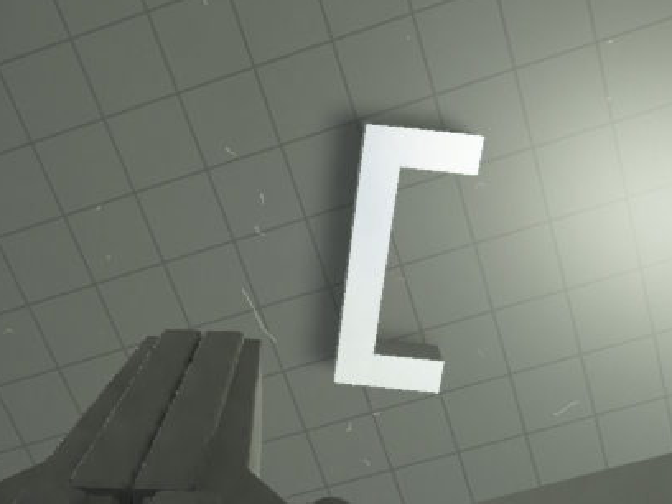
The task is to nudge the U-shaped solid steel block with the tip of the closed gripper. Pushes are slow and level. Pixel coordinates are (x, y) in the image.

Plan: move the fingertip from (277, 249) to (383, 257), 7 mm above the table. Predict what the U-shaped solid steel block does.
It slides along with almost no turn.

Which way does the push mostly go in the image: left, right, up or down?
right
